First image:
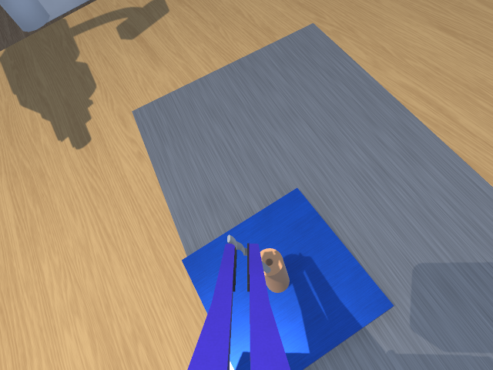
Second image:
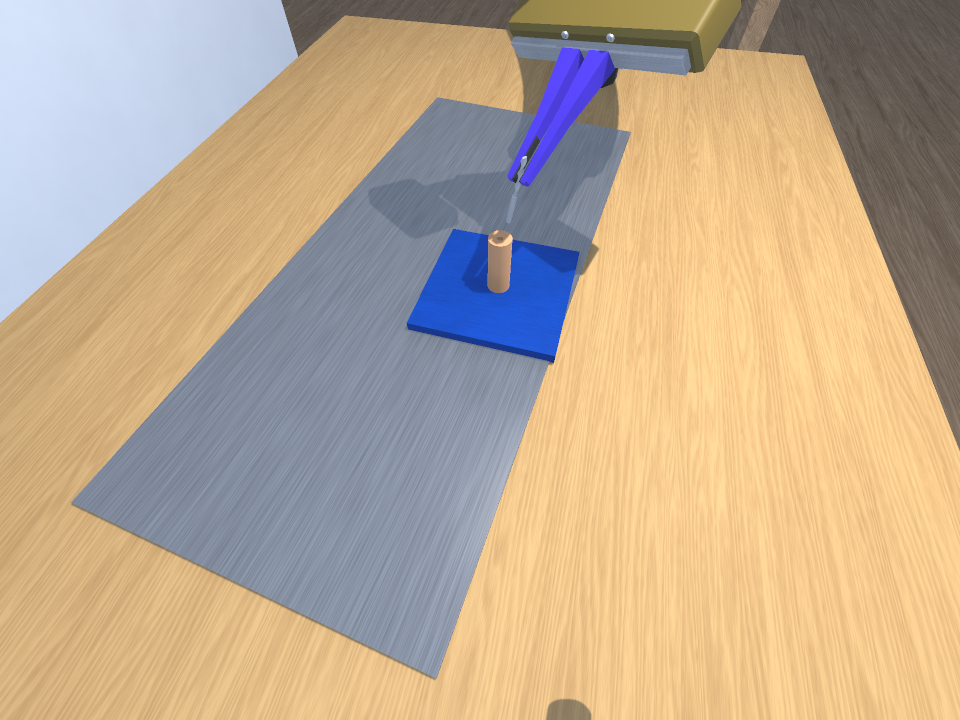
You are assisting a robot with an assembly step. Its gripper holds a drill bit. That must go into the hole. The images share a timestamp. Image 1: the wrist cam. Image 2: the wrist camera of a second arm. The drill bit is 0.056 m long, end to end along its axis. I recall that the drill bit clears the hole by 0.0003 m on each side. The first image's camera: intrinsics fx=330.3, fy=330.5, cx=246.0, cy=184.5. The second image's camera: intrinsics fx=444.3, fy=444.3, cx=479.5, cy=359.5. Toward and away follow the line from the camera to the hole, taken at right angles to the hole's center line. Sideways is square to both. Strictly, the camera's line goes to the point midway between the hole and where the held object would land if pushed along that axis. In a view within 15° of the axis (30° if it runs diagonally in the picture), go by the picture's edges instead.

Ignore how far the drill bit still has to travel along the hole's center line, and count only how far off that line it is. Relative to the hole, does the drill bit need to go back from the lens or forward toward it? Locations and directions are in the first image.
Back from the lens, 7.8 mm.
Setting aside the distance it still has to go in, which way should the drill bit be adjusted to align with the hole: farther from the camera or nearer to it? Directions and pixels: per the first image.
Farther
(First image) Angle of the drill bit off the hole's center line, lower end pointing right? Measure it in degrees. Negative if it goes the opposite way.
10
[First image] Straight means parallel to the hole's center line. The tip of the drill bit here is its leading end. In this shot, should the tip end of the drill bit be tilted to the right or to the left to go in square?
It should be tilted to the left.
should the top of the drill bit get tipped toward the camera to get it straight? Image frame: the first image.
yes
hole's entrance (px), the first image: (269, 261)
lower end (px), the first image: (267, 270)
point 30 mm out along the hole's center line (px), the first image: (262, 246)
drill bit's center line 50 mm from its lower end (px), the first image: (233, 242)
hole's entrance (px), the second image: (500, 238)
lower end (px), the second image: (508, 221)
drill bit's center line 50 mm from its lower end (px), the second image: (522, 164)
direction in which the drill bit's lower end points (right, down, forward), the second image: [-0.12, 0.44, 0.89]
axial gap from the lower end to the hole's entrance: 10.1 mm
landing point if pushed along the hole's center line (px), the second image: (507, 232)
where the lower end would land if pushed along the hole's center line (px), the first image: (270, 274)
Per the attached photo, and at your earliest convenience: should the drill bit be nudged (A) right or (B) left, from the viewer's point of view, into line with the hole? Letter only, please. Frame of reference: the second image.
B
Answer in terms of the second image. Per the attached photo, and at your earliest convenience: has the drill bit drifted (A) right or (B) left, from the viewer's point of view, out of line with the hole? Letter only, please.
A
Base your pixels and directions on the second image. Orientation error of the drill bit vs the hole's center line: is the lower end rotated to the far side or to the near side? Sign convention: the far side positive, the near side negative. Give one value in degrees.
8
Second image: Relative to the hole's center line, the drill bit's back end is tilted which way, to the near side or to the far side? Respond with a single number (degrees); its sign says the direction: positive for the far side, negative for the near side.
-8
